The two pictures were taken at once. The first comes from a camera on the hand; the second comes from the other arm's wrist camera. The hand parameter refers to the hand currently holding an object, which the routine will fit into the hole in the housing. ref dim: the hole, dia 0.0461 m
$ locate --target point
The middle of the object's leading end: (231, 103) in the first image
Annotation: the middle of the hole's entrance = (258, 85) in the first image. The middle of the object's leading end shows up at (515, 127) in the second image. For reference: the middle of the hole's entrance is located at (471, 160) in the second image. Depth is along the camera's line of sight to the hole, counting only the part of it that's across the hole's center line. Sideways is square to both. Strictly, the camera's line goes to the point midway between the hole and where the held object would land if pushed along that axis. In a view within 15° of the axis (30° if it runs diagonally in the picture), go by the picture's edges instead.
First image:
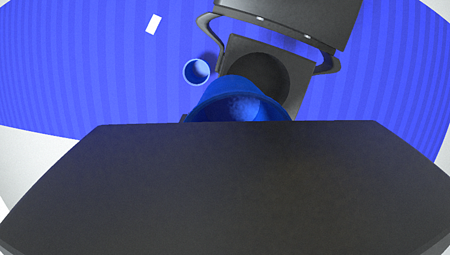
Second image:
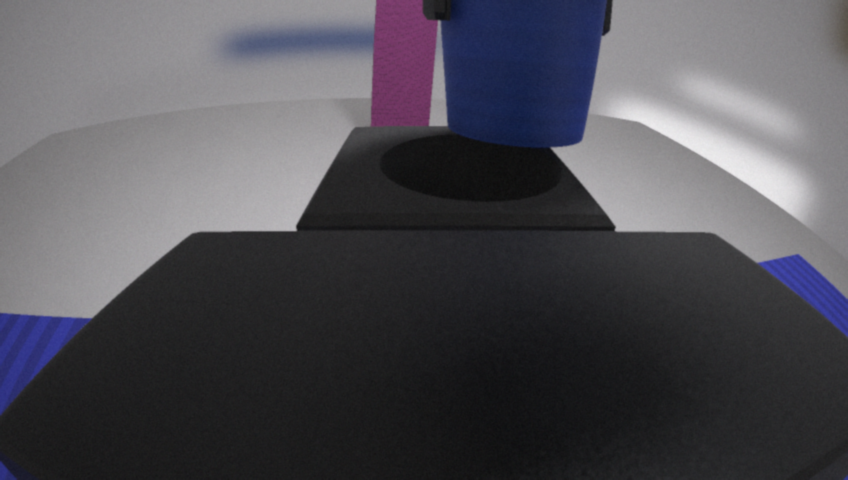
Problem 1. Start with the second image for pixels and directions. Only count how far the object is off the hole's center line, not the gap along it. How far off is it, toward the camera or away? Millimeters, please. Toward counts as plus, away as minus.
-18 mm

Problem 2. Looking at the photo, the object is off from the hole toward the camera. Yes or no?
No

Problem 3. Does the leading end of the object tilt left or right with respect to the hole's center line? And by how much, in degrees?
Right, 1°

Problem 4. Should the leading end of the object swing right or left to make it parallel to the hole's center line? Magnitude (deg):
Left, 1°

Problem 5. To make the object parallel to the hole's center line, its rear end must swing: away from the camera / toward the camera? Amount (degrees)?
Toward, 2°

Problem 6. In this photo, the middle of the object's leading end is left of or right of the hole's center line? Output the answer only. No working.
Right
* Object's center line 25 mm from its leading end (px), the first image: (233, 119)
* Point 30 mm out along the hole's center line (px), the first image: (268, 98)
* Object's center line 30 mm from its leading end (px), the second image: (521, 24)
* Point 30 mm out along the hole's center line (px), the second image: (476, 40)
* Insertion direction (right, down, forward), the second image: [0.00, 0.84, 0.54]
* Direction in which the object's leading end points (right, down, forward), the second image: [0.00, 0.86, 0.51]
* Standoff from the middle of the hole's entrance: 5 mm
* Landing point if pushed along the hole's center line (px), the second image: (514, 142)
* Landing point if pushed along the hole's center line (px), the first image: (231, 101)

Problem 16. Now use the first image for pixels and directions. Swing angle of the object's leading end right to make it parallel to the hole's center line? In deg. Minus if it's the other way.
-1

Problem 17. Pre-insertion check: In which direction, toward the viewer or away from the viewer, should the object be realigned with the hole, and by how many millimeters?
Toward the viewer, 3 mm
